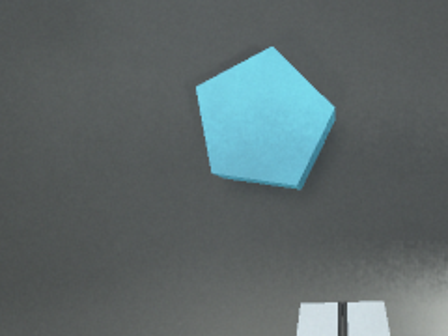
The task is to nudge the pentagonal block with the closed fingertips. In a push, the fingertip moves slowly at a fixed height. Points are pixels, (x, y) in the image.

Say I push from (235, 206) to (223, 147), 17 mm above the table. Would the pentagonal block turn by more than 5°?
Yes.

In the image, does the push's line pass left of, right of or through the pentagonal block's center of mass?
Left of it

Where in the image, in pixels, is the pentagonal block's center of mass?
(266, 125)

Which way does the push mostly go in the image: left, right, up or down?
up
